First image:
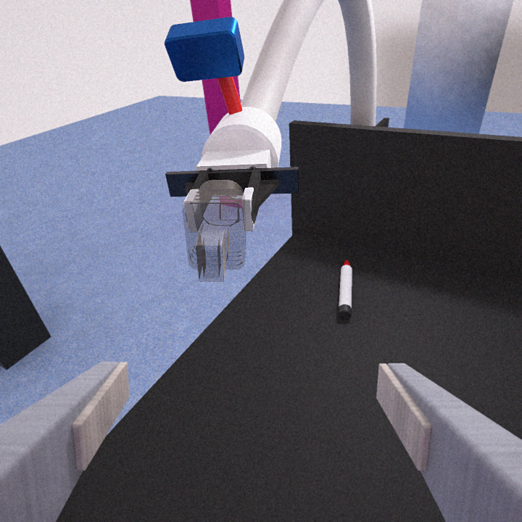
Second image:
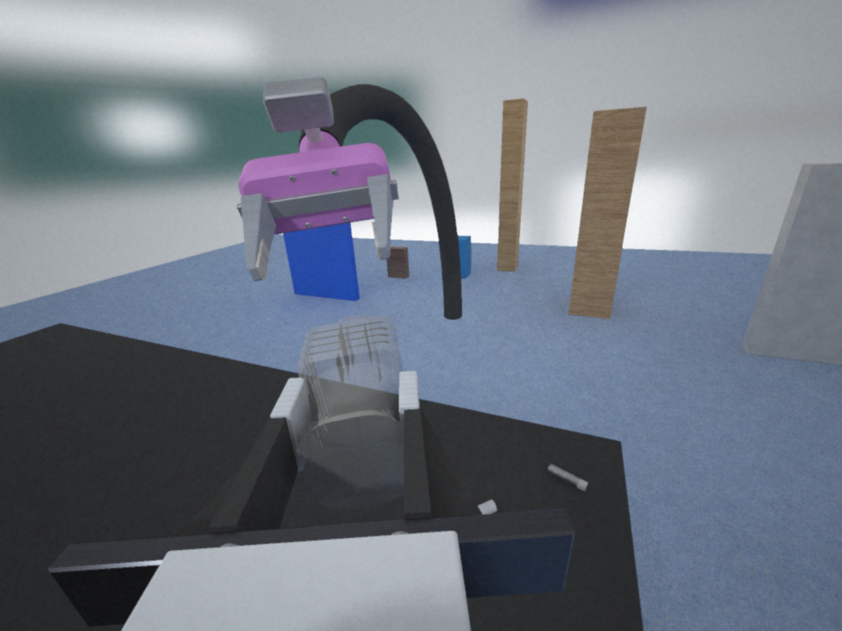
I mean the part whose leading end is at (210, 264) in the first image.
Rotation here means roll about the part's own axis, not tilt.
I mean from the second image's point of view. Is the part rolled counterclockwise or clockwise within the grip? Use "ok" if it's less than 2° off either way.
counterclockwise

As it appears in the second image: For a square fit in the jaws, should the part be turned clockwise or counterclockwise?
clockwise

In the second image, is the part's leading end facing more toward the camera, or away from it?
away
